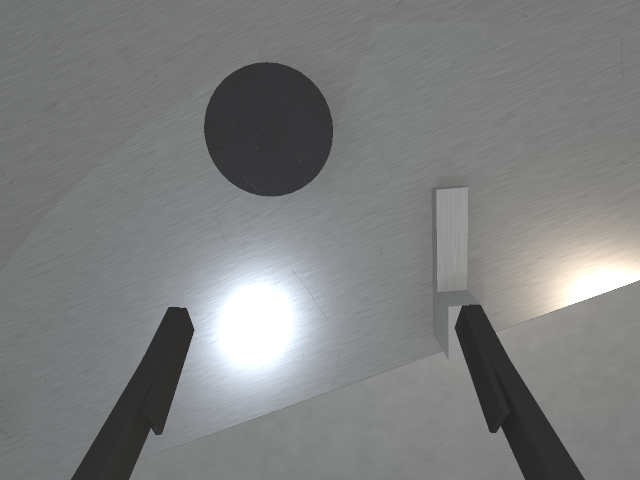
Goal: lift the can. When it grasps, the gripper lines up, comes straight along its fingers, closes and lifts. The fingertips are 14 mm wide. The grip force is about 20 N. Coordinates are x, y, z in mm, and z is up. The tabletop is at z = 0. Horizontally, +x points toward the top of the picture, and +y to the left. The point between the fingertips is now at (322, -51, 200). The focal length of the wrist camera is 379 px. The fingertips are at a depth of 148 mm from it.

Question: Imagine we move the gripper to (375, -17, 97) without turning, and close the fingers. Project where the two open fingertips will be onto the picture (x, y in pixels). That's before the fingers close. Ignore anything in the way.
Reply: (185, 165) and (352, 163)

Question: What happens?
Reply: It's held firmly, and lifts cleanly.

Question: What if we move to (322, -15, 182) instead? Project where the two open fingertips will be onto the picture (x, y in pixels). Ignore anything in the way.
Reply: (121, 300) and (360, 298)

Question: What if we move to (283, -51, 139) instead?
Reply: (232, 332) and (414, 331)

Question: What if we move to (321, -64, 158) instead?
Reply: (244, 281) and (453, 279)

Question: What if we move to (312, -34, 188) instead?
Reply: (161, 327) and (405, 325)

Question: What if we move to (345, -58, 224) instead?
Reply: (182, 284) and (513, 281)

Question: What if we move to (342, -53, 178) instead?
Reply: (207, 253) and (447, 251)

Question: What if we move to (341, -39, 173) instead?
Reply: (180, 250) and (413, 248)

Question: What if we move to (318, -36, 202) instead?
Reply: (150, 329) and (419, 327)
